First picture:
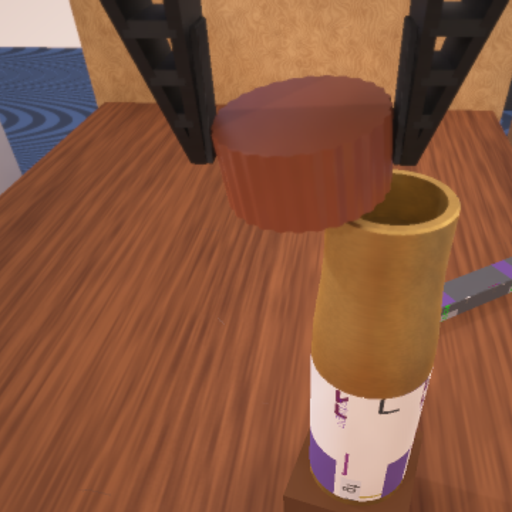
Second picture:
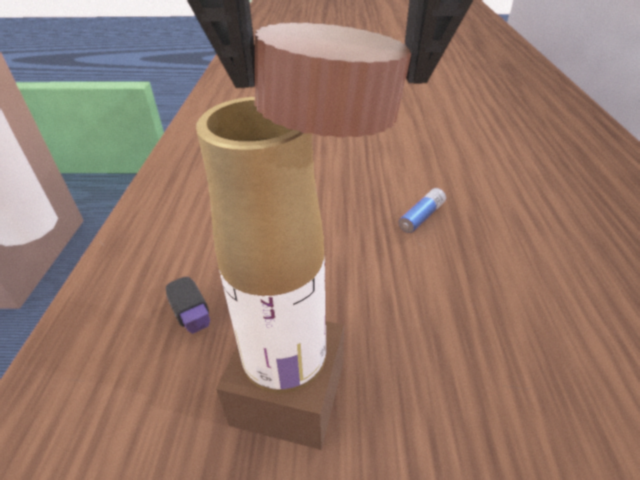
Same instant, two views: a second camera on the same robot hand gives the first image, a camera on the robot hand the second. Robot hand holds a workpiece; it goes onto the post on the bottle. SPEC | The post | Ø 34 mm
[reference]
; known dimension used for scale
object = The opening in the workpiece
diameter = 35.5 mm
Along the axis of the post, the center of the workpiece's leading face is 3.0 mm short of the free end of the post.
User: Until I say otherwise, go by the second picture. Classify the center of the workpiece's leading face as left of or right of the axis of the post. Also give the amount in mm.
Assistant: Right, 21.3 mm

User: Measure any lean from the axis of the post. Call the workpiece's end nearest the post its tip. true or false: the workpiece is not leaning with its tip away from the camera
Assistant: true

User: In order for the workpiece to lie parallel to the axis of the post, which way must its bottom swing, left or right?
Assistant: Right
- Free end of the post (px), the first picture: (392,197)
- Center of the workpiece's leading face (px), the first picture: (308,184)
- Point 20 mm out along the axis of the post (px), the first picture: (403,115)
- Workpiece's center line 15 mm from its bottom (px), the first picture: (301,126)
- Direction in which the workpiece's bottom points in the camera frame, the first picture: [0.13, 0.67, 0.73]
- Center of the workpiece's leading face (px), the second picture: (326,107)
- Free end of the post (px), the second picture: (254,118)
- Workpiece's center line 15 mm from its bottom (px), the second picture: (332,53)
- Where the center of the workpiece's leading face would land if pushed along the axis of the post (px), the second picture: (326,117)
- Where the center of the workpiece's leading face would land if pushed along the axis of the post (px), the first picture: (308,195)

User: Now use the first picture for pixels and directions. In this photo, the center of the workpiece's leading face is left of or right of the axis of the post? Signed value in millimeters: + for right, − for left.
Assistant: -21.3

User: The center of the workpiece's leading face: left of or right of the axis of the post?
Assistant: Left

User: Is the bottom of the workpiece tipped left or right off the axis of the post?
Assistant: Right

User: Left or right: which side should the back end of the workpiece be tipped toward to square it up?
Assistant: Right
